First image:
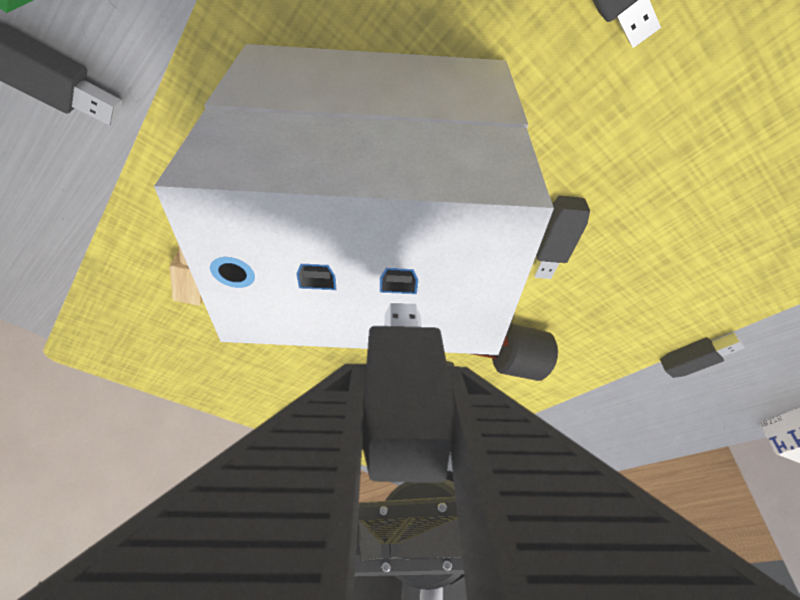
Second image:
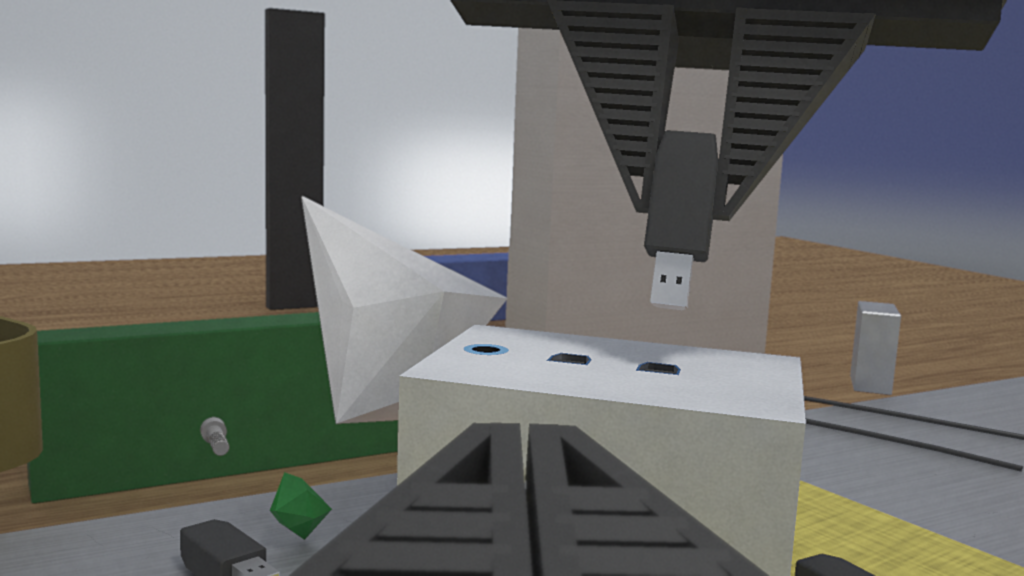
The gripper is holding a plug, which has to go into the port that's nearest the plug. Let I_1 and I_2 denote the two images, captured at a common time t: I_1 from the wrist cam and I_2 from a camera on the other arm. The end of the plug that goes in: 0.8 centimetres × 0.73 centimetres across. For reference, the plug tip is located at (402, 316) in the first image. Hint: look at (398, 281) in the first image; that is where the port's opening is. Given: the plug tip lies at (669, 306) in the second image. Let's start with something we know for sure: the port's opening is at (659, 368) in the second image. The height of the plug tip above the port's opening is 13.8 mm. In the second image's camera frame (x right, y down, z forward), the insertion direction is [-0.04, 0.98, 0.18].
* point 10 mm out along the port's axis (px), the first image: (397, 312)
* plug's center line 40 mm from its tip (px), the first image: (409, 460)
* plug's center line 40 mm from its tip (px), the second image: (691, 138)
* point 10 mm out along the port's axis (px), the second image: (662, 325)
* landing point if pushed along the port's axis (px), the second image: (664, 365)
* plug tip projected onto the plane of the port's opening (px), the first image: (403, 273)
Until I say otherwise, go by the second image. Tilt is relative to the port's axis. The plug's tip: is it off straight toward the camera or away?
Toward, by 19°.
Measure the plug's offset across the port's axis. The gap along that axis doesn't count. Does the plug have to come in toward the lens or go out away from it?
in
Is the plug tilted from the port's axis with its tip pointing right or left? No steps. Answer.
left
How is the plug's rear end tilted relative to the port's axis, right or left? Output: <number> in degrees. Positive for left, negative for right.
-3
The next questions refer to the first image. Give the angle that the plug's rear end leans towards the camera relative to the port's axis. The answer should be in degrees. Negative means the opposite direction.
19
